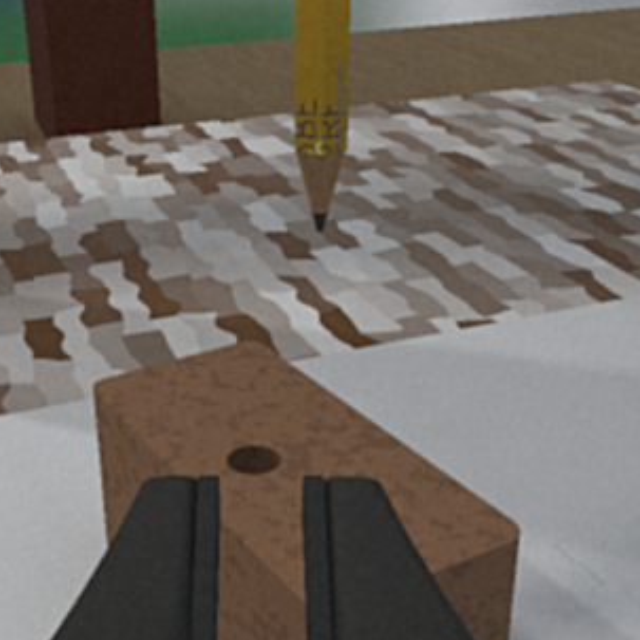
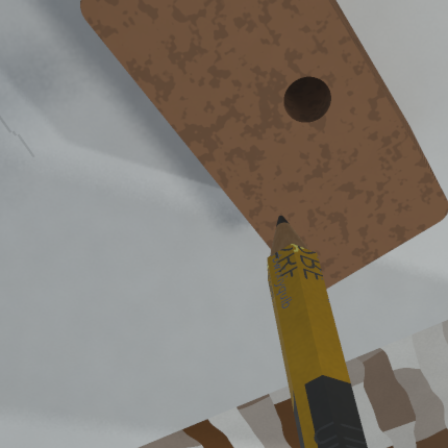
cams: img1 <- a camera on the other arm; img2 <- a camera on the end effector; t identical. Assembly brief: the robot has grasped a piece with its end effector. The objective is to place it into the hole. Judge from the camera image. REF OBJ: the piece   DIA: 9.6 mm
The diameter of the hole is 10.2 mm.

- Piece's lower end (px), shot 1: (319, 231)
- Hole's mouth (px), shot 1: (253, 459)
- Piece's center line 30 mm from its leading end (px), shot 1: (321, 43)
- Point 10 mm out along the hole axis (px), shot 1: (252, 411)
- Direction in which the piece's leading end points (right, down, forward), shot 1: [0.03, 0.92, 0.38]
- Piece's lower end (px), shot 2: (281, 217)
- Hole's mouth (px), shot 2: (307, 100)
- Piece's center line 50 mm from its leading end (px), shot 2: (328, 428)
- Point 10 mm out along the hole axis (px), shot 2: (315, 121)
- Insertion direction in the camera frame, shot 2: [-0.16, -0.68, 0.72]
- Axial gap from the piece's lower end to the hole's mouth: 43.3 mm
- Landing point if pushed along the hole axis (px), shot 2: (253, 107)
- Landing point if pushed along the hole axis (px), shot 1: (317, 457)
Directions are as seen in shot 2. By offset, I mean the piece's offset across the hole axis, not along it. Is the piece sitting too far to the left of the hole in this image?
Yes
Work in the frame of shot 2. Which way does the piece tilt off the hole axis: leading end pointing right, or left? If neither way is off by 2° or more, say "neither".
neither
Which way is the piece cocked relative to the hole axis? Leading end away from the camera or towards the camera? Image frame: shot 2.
Towards
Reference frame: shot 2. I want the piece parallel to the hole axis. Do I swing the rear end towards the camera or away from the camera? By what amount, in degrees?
Towards, 3.5°
